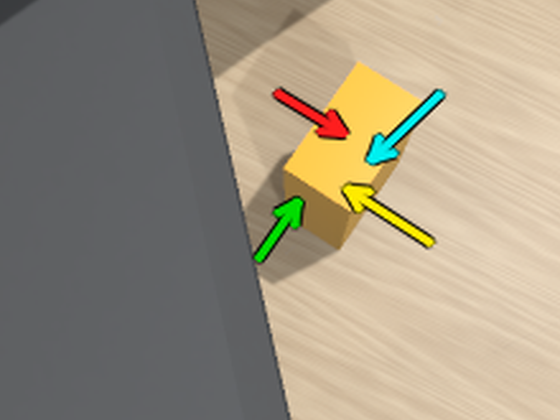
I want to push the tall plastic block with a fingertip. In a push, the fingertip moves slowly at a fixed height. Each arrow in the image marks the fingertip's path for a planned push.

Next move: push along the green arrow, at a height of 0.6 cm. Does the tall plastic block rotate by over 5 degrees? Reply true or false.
true
